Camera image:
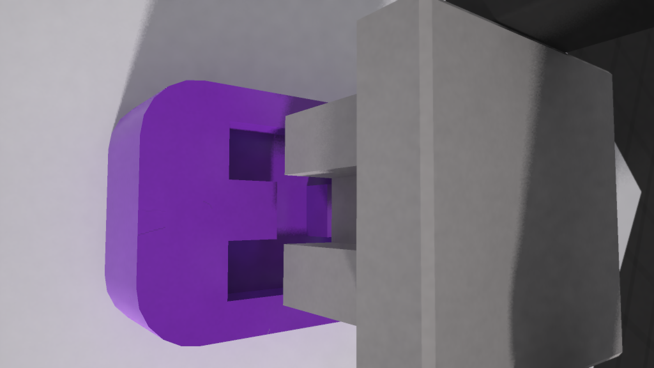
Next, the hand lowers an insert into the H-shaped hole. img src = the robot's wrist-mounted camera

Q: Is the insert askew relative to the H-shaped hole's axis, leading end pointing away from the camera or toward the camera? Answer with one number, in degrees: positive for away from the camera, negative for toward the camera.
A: 0
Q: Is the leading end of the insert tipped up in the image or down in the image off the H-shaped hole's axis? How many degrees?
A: 0 deg
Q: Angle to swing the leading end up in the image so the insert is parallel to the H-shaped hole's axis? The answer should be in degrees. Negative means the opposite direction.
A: 0
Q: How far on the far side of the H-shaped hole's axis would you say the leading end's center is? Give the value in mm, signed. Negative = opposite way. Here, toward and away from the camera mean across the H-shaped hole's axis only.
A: +5.1
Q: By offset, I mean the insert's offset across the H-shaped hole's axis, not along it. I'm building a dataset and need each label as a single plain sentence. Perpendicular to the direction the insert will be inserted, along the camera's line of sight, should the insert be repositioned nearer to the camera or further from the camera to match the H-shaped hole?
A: It should be repositioned nearer to the camera.
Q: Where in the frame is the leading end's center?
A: [356, 210]
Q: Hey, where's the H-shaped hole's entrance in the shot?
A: [303, 210]
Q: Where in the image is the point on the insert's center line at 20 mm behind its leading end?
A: [433, 209]
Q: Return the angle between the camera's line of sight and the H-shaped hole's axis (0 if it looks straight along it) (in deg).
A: 34
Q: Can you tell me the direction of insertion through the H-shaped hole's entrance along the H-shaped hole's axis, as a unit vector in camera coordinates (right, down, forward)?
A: [-0.60, 0.05, 0.80]
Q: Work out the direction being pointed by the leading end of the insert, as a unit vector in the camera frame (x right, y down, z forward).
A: [-0.60, 0.05, 0.80]
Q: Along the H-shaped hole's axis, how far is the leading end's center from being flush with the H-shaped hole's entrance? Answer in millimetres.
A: 11.4 mm
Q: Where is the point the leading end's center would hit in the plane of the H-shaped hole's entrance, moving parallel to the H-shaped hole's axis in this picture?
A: [322, 211]
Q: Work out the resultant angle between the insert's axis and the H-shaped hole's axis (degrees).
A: 0
